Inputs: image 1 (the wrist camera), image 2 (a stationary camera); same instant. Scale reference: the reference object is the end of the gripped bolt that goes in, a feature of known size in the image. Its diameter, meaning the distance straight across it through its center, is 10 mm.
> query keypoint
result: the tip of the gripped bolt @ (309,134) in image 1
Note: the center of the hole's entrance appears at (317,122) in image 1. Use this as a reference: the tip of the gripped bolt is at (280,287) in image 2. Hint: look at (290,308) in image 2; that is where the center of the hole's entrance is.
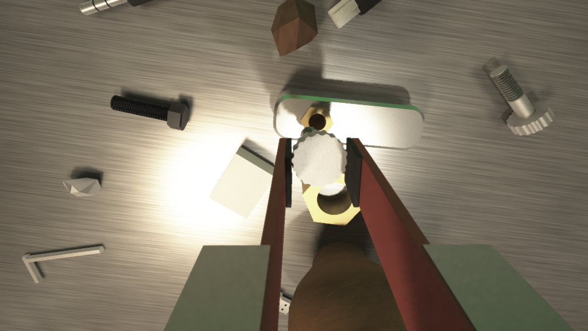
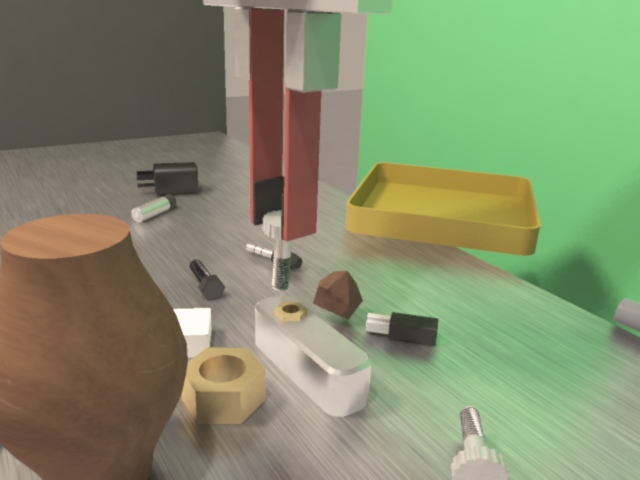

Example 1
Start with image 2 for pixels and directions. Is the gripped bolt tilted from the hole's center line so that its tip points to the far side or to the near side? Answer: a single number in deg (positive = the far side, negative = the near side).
3
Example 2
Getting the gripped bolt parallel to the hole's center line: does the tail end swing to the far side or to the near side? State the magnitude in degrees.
Far side, 3 deg
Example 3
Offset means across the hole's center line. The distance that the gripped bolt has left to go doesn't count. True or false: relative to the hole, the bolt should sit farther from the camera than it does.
False
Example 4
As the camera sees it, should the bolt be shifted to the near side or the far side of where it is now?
the near side
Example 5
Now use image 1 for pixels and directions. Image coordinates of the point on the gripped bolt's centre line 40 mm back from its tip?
(318,158)
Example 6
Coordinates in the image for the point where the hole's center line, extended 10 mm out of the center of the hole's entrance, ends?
(318,126)
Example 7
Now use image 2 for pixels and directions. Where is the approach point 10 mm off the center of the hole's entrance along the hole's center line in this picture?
(291,293)
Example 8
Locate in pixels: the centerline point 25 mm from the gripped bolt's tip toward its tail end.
(282,248)
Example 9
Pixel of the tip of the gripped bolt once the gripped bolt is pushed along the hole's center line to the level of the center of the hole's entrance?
(280,307)
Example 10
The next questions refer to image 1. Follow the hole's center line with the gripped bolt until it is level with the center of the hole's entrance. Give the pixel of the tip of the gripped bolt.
(308,128)
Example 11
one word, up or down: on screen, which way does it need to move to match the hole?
up
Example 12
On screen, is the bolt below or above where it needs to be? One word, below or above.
below
